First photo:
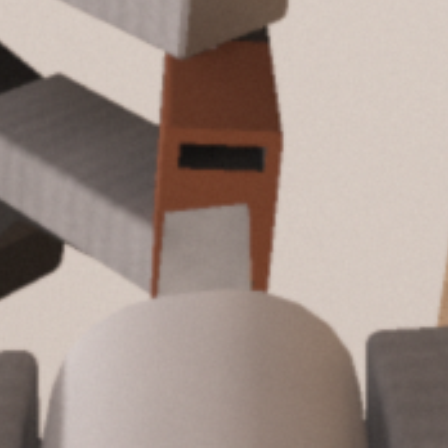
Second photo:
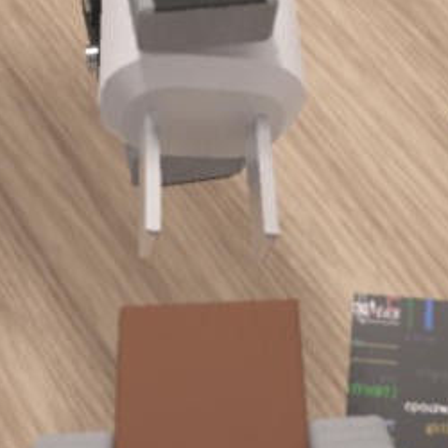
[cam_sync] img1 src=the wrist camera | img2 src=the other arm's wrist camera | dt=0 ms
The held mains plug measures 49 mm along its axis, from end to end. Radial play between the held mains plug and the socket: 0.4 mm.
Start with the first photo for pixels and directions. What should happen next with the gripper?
Twist the held mains plug 11° clockwise, as seen from its tail end. Then push it straight in.
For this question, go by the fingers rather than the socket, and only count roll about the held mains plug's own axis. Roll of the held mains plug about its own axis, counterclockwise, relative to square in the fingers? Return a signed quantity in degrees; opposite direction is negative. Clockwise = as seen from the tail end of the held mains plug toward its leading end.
5
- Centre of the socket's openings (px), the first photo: [215, 225]
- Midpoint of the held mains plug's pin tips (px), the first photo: [216, 287]
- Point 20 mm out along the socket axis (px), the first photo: [222, 388]
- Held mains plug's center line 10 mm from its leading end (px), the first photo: [214, 370]
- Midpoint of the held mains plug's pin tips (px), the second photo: [208, 247]
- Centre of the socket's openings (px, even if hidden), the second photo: [209, 322]
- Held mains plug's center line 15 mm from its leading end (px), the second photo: [203, 130]
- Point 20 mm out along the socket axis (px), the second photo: [206, 158]
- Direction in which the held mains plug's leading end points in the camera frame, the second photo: [0.09, 0.81, -0.57]
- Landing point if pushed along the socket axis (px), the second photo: [210, 321]
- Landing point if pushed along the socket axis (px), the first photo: [214, 225]
